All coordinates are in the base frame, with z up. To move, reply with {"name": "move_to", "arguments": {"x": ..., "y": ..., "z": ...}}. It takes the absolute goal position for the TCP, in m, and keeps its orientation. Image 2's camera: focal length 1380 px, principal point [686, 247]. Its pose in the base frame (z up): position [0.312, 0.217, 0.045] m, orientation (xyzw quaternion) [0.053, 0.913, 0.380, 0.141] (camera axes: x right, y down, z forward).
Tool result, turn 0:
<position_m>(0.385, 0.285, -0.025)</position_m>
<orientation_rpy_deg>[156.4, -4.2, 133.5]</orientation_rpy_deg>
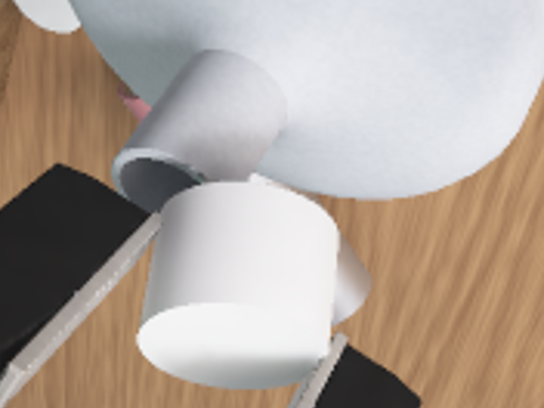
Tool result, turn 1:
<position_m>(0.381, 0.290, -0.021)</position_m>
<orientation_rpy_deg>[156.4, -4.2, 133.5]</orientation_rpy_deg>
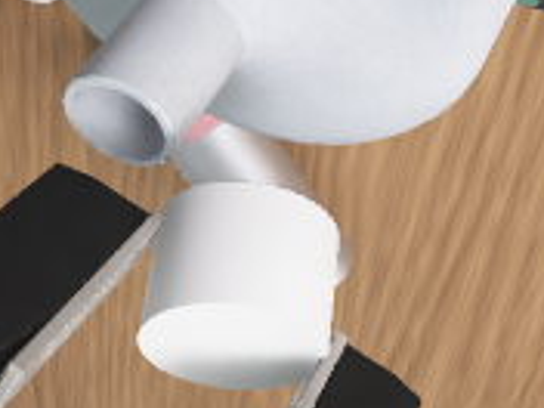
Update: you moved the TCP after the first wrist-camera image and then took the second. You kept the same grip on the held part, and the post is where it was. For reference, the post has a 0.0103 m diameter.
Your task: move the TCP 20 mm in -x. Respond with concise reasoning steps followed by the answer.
Now at (0.381, 0.290, -0.021)
Move by (-0.020, 0.000, 0.000)
x: 0.381 - 0.020 = 0.361
y: 0.290 + 0.000 = 0.290
z: -0.021 + 0.000 = -0.021
Answer: {"name": "move_to", "arguments": {"x": 0.361, "y": 0.290, "z": -0.021}}
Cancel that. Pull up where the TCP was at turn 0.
(0.385, 0.285, -0.025)
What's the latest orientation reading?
[156.4, -4.2, 133.5]
